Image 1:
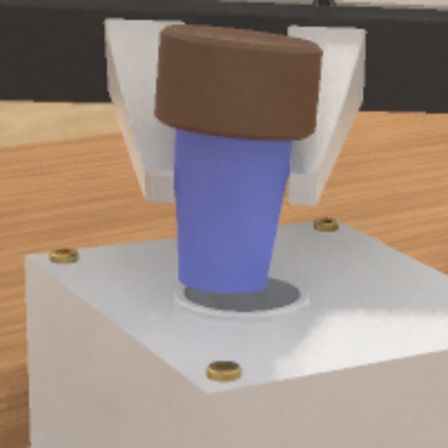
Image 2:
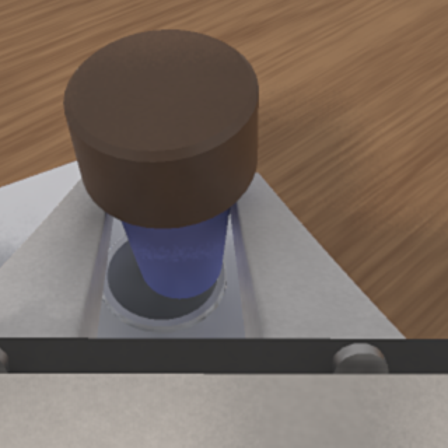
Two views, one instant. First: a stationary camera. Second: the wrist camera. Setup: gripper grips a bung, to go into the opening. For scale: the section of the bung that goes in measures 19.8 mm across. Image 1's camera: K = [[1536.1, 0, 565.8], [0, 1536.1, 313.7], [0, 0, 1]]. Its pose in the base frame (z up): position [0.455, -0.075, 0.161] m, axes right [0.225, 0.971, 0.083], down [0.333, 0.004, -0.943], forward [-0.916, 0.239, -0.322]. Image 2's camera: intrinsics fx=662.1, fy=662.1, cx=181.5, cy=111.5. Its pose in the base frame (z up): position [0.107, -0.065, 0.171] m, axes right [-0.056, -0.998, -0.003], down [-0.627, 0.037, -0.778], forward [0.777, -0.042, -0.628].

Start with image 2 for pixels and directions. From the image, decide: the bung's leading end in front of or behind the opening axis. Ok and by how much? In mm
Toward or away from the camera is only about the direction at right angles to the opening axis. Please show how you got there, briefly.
Image 2: tip at (181, 262), opening at (162, 271)
Image 1: tip at (222, 282), opening at (242, 292)
Let g be the gap along the axis, d the offset away from image 2's camera, and s the offset to the right in image 2
s ≈ 3.5 mm
In image 2 it looks 1.6 mm out along the axis: 0.61 g + 0.79 d - 0.02 s = 1.6
In image 1 it looks 1.8 mm out along the axis: 0.95 g - 0.32 d = 1.8
Solving: g = 2.1 mm, d = 0.5 mm
Answer: Behind, 0.5 mm

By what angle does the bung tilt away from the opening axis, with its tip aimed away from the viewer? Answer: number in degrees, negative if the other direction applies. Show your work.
If it were straight, the bung would be seen about 38° from end-on
It's seen about 34° from end-on
Its top leans 38 - 34 = 4° toward the viewer, so its tip points away from the viewer
Answer: +4

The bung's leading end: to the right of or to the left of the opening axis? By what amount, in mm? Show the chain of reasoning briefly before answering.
Tip at (181, 262), opening at (162, 271)
Gap along the axis ≈ 2.1 mm
Pushed straight in, it lands at (181, 268)
Its miss has a component of 18.8 px to the right
Scale that way ≈ 5.3 px/mm
Offset = 18.8 / 5.3 = 3.5 mm
Answer: Right, 3.5 mm
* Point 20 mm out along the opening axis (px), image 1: (244, 185)
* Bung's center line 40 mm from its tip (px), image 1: (240, 59)
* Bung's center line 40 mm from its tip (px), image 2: (162, 105)
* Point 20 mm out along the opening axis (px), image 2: (160, 197)
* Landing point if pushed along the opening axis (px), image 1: (222, 293)

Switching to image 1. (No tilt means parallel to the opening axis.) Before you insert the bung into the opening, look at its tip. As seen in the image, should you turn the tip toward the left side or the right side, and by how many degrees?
The right side, 4 degrees

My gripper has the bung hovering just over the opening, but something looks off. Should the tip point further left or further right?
Further right.
